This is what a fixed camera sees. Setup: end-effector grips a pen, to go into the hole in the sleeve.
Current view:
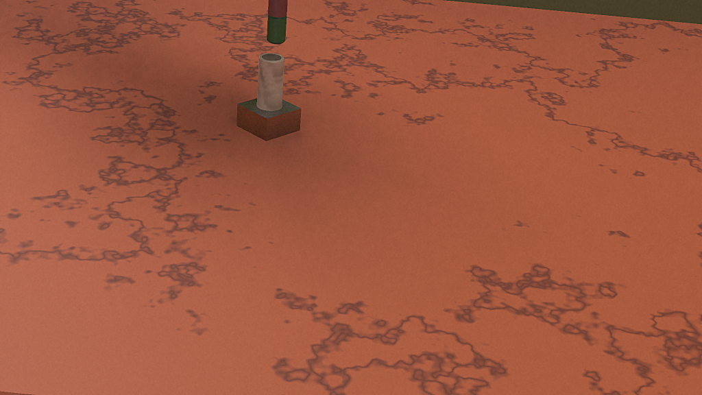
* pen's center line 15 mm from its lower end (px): (277, 13)
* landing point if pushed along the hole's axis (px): (275, 59)
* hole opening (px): (271, 57)
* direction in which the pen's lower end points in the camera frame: [-0.08, 0.89, 0.45]
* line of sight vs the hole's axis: 70°
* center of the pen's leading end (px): (275, 41)
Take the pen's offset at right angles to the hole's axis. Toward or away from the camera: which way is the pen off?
Toward the camera
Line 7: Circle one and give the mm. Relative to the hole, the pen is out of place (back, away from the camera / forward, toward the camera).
Forward, toward the camera, 3 mm
